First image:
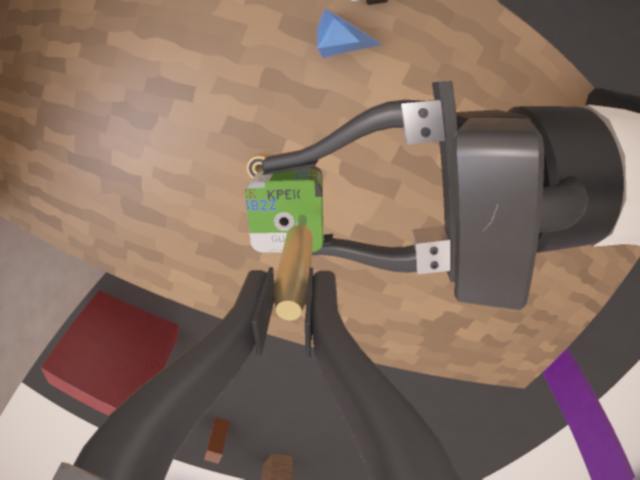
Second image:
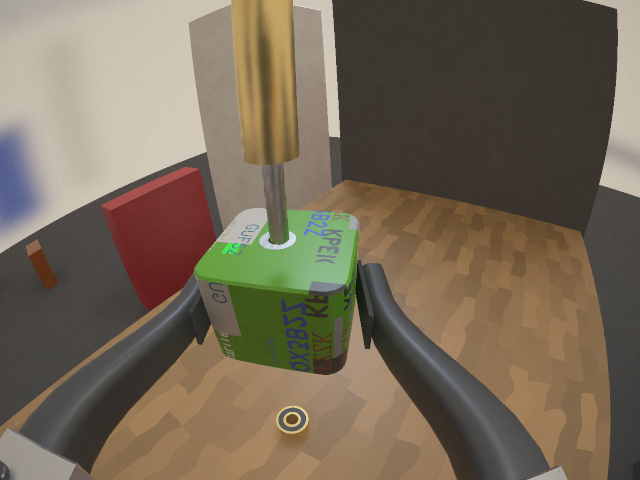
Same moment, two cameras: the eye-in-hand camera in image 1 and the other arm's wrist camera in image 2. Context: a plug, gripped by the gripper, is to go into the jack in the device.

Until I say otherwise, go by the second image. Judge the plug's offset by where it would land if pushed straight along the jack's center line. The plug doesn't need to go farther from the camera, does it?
Yes, it does.
